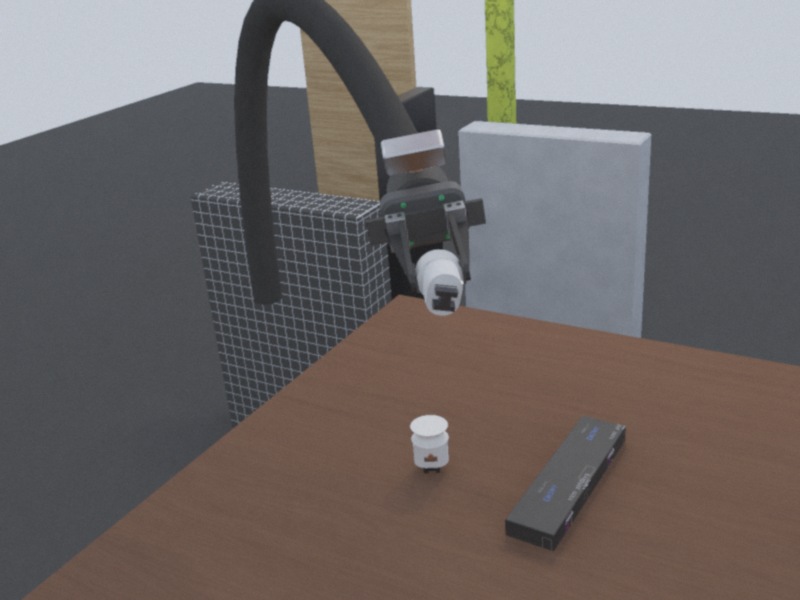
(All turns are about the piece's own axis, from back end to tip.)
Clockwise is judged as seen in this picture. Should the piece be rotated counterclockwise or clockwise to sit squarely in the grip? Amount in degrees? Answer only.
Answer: 18° counterclockwise
